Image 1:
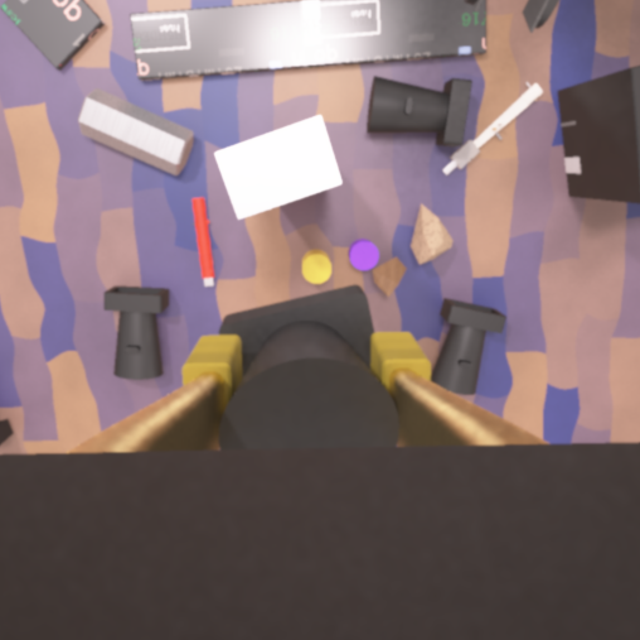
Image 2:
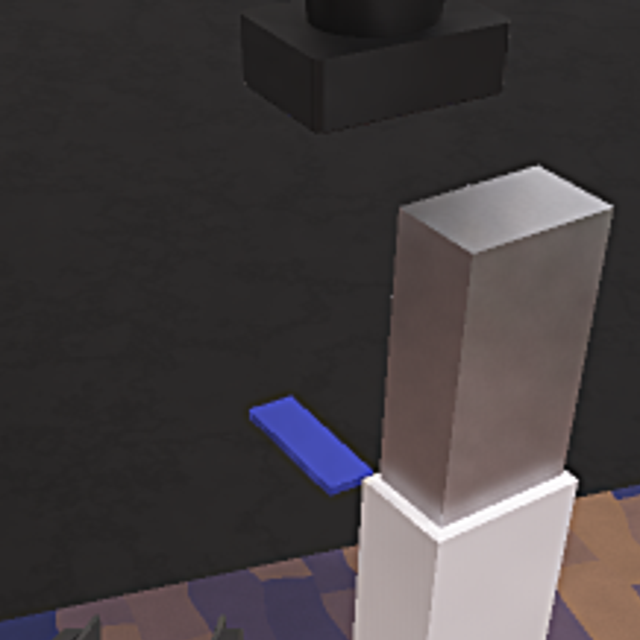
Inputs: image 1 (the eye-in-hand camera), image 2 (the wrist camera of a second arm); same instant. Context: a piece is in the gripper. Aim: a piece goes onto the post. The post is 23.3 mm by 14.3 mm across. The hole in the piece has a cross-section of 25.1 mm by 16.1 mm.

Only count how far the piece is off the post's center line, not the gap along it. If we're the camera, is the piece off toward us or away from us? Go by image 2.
away from us
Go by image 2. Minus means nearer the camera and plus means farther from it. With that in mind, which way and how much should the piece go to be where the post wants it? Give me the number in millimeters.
-33.9 mm
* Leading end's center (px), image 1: [302, 347]
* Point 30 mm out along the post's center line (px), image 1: [272, 167]
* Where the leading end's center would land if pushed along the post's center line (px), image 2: [372, 92]
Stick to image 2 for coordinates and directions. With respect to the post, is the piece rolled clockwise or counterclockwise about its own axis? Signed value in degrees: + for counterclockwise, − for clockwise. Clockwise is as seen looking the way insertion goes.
-5
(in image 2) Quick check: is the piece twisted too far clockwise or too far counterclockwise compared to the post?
clockwise
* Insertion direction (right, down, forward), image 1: [0.00, -0.26, 0.96]
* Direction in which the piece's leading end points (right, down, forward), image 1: [-0.03, -0.29, 0.96]
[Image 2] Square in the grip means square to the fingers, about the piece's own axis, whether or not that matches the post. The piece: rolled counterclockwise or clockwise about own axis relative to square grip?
Counterclockwise
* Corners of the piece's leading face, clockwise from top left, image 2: [238, 82], [421, 44], [508, 93], [316, 136]
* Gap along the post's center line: 0.7 mm
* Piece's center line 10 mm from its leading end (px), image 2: [374, 13]
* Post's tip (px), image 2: [507, 207]
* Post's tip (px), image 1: [278, 168]
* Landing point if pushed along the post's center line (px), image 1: [302, 346]
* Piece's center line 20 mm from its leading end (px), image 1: [304, 376]
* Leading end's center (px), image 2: [372, 87]
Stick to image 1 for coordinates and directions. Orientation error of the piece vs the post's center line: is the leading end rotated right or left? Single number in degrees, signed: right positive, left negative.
-1
